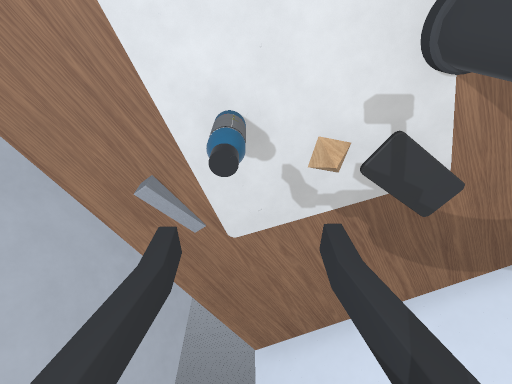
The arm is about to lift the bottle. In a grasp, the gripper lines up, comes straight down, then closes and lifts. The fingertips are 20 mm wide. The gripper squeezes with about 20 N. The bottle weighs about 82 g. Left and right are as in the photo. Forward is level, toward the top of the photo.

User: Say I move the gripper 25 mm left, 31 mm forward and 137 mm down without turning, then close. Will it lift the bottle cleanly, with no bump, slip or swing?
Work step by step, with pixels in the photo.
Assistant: Open fingertips: (179, 112) and (264, 111)
Their height above the table: 79 mm
Way in: clear.
Between the pads: nothing. They close 12 mm to the side of it.
Answer: No
